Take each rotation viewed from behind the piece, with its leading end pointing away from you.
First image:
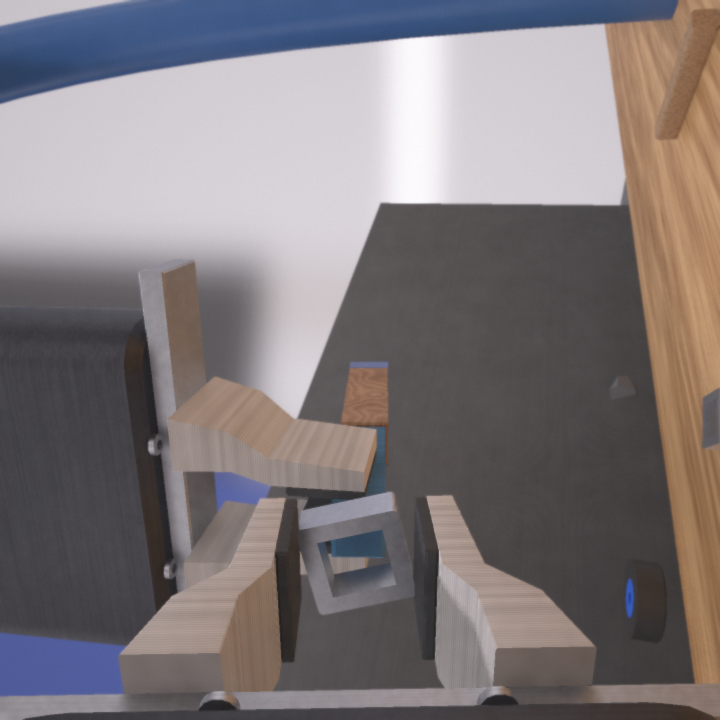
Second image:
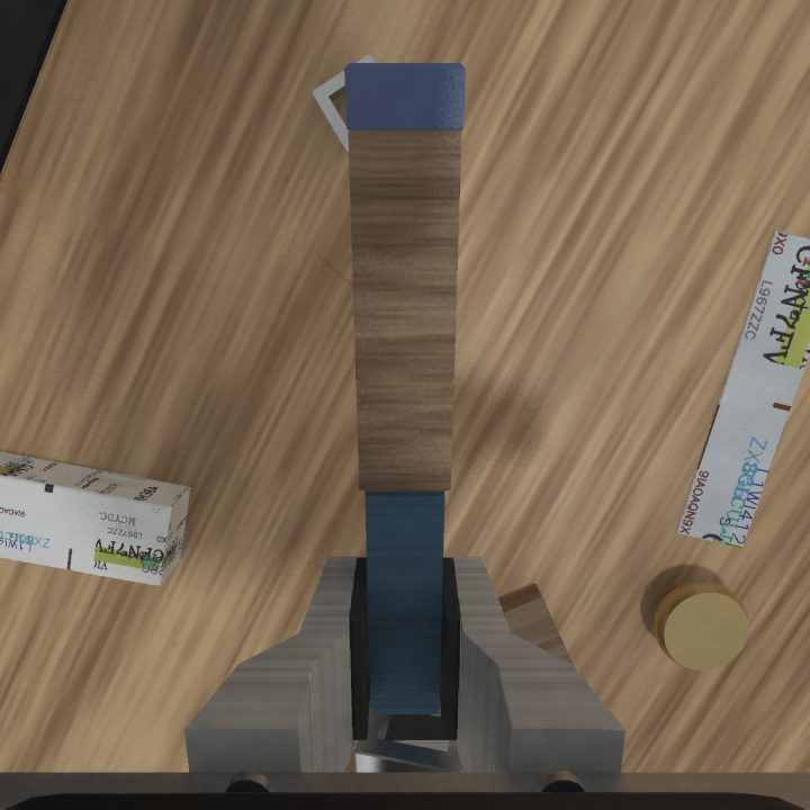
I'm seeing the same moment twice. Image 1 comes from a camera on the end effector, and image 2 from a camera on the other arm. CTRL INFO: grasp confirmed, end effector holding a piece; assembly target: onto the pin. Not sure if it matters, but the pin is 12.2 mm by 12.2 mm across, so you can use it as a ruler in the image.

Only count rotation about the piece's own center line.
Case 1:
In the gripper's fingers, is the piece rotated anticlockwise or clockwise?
Anticlockwise
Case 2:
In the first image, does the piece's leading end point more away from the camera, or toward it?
Away
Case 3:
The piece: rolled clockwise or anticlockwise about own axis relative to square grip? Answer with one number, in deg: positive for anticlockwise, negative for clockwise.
12.5
